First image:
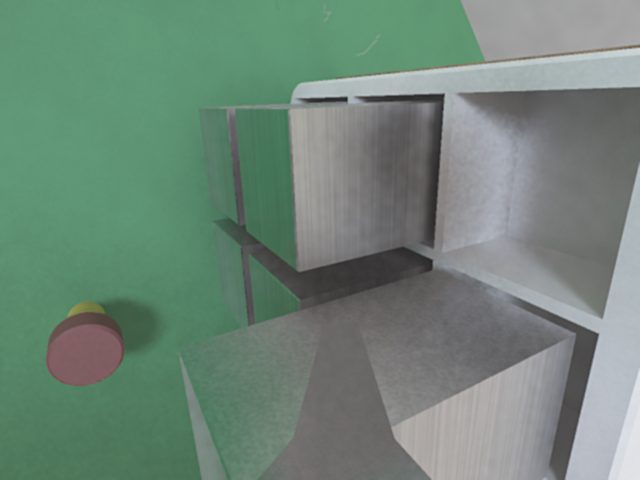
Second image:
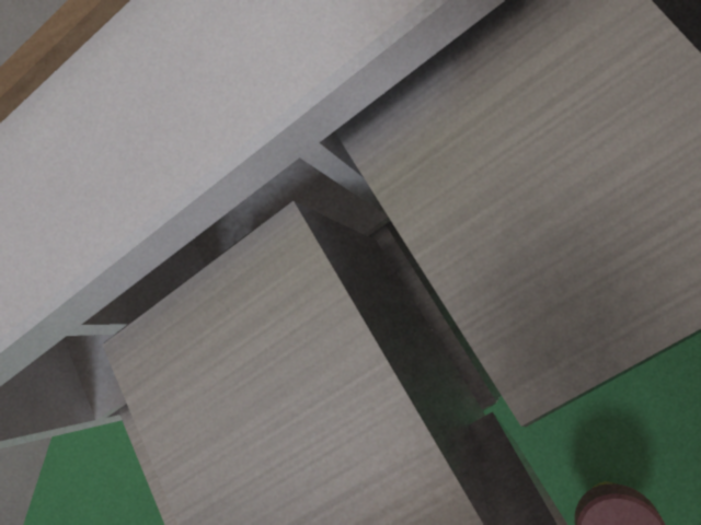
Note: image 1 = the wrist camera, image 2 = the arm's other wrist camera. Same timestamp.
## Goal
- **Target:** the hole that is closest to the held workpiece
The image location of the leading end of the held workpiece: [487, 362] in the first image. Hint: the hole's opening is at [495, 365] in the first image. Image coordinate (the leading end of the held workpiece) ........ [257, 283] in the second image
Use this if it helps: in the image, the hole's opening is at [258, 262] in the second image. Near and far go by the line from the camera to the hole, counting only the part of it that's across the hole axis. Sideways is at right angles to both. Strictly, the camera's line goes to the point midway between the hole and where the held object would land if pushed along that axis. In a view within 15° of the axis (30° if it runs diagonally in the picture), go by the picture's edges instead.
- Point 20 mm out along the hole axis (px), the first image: [435, 394]
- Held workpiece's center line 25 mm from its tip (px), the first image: [408, 400]
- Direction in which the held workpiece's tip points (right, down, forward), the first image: [0.87, -0.19, 0.45]
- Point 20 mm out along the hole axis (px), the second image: [313, 364]
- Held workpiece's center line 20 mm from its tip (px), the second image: [313, 387]
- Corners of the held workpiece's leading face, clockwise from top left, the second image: [101, 342], [292, 198], [375, 239], [236, 336]
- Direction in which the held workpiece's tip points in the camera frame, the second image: [-0.49, -0.82, 0.28]
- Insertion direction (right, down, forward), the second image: [-0.49, -0.83, 0.27]
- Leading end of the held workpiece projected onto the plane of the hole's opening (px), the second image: [249, 268]
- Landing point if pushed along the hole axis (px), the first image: [496, 358]

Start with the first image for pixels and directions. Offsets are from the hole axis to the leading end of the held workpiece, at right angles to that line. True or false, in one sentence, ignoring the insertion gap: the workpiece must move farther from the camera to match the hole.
True, it must move farther from the camera.

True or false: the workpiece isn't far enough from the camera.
True

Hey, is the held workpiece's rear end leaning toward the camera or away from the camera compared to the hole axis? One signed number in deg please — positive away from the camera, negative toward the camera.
0

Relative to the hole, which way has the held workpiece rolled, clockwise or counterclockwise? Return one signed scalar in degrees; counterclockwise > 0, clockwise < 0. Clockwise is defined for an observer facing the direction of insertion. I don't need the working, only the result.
0

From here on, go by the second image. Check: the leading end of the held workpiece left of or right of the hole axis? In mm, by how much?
Left, 1.8 mm

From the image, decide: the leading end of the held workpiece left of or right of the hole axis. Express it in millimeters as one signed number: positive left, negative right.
+1.8
